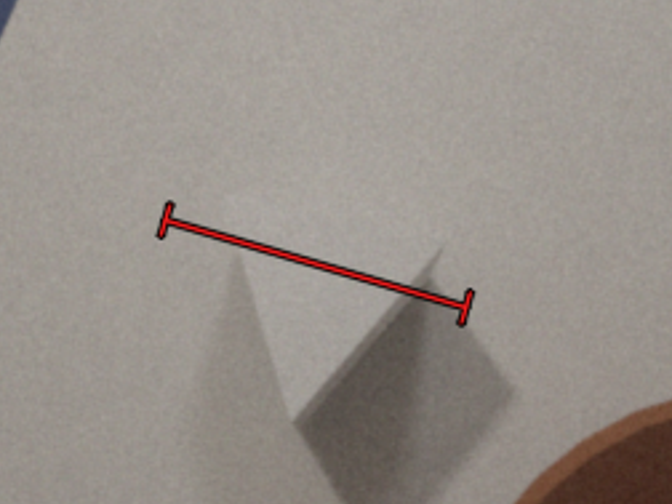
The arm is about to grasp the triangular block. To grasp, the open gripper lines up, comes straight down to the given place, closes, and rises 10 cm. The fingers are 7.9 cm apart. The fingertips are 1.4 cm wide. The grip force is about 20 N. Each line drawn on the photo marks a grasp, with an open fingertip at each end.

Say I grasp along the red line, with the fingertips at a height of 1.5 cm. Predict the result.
It's held firmly, and lifts cleanly.
